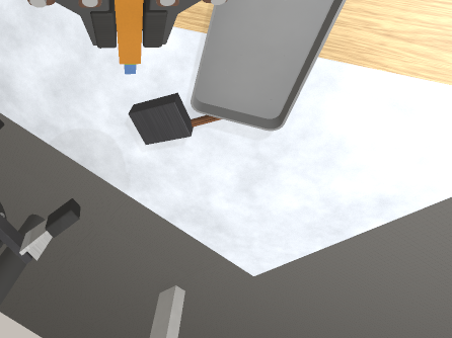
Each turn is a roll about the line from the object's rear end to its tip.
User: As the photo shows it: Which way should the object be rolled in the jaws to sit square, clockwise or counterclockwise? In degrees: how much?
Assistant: 0°
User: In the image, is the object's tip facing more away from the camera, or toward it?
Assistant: Away
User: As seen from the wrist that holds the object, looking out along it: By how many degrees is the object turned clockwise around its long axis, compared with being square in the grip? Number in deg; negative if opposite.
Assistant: 0
